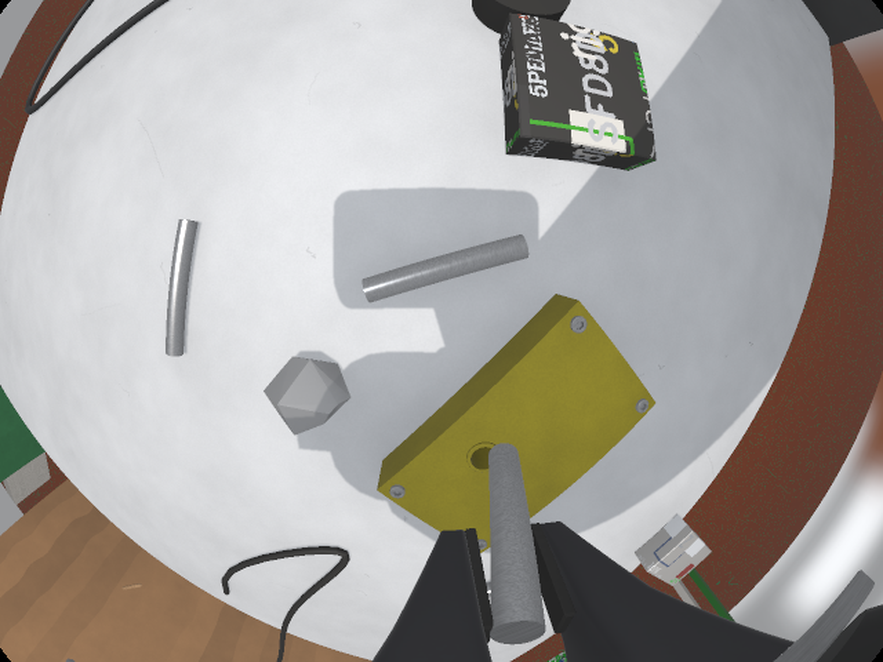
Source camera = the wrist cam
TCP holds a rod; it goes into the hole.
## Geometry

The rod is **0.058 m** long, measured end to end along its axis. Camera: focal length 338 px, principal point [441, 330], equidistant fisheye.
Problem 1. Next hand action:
Swing the rod's tail end 7.9° right and 4.1° away from the camera, pivoting on its tip. Move the rod 6.1 mm left and 10.5 mm away from the camera. Then push it straight in.

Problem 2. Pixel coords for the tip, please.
[503, 455]

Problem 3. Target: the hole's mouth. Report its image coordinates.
[484, 458]

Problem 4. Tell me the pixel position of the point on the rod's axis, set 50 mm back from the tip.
[515, 598]

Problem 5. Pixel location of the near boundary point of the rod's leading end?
[499, 443]

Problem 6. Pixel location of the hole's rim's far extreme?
[487, 468]

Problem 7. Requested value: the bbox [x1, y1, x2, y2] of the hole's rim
[470, 447, 497, 469]

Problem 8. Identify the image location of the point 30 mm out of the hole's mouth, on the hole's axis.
[500, 516]

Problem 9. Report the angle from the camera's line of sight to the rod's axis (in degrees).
32.0°

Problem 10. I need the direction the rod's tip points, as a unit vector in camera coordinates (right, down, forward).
[0.11, -0.18, 0.98]

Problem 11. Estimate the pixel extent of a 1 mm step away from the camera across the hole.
2.3

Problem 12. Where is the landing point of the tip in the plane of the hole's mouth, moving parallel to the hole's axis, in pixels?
[493, 429]
